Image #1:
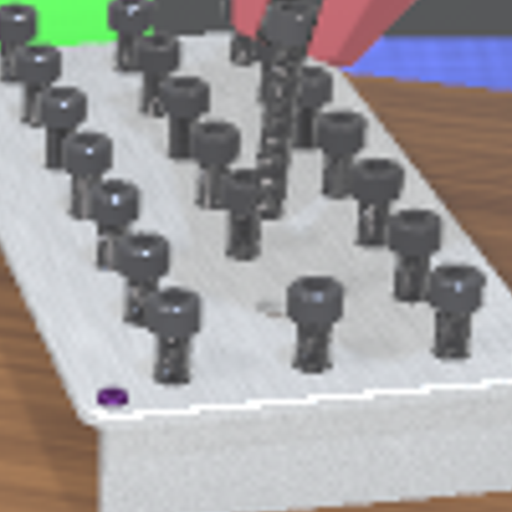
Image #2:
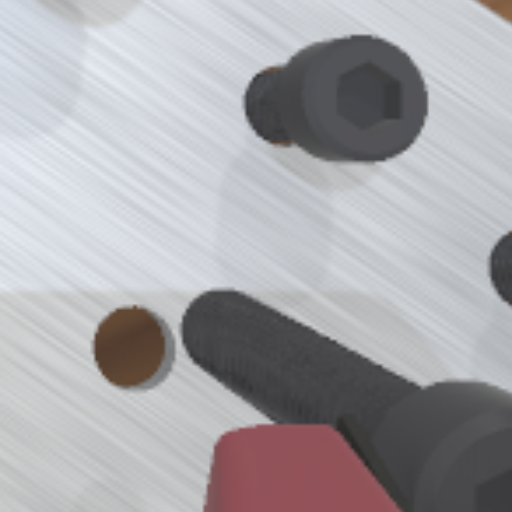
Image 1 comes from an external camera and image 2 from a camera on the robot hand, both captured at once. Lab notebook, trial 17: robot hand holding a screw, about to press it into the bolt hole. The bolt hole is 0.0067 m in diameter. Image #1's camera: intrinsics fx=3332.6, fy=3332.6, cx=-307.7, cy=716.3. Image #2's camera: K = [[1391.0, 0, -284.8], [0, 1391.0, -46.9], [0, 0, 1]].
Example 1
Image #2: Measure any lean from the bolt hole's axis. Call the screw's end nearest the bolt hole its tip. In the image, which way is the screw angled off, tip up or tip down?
Tip up
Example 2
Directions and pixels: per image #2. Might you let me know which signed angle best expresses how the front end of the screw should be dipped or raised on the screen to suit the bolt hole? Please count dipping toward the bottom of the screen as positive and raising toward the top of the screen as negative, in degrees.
+6°
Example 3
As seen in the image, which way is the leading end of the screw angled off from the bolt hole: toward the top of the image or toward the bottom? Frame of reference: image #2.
top
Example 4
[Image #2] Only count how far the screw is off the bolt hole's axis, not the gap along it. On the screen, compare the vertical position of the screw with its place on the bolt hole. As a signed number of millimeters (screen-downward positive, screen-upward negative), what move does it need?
+3.4 mm
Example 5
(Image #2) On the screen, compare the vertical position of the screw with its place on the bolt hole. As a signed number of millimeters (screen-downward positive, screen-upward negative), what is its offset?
-3.4 mm
